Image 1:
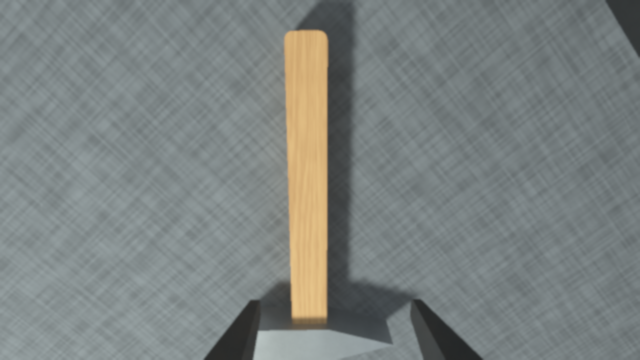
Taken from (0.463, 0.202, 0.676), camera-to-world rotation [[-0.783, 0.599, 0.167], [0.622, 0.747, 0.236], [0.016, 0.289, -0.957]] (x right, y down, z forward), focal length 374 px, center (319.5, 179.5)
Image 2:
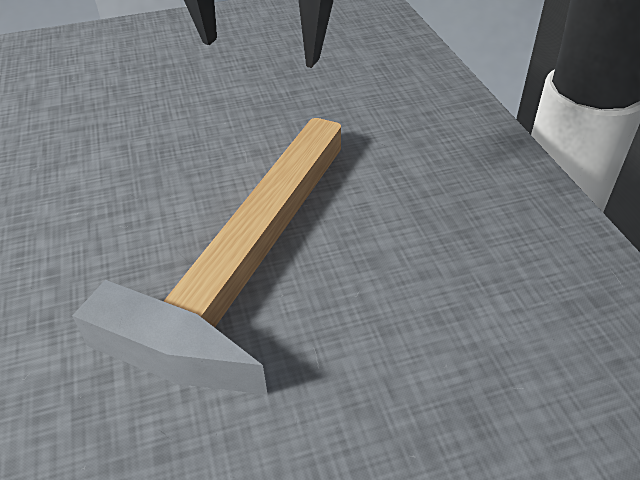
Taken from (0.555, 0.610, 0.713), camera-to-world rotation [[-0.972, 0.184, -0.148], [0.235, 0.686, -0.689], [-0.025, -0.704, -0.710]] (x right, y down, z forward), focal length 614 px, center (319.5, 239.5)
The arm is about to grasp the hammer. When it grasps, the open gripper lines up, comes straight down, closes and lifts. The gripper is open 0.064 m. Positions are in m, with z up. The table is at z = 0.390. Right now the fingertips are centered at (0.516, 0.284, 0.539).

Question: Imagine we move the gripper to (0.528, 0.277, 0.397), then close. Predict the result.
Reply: It swings in the fingers, since they grip too far from its center of mass.

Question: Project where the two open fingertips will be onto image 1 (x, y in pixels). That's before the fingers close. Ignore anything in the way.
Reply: (267, 198) and (348, 198)

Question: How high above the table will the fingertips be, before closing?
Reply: 0.007 m
